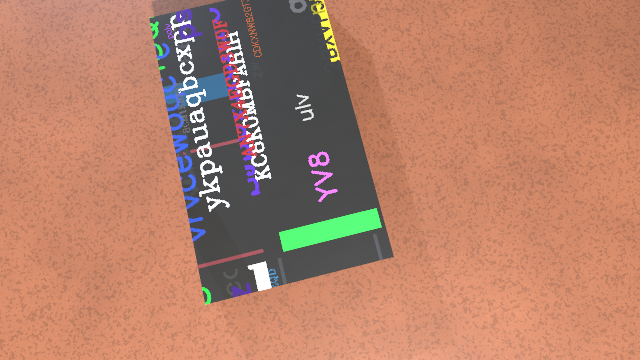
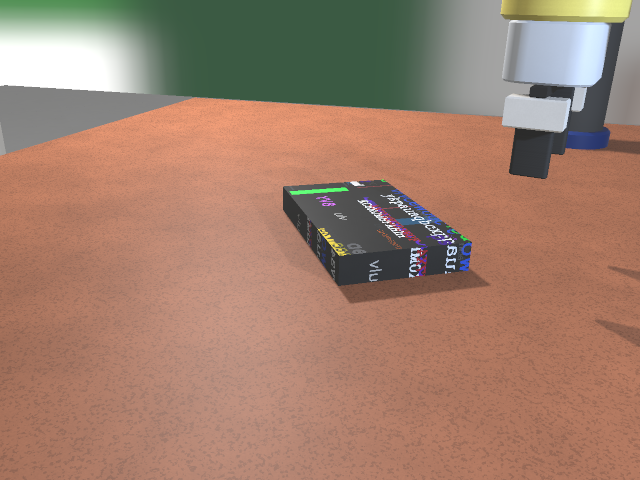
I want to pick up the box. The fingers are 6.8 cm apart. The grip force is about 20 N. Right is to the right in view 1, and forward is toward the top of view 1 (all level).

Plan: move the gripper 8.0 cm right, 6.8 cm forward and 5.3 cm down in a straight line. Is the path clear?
No.
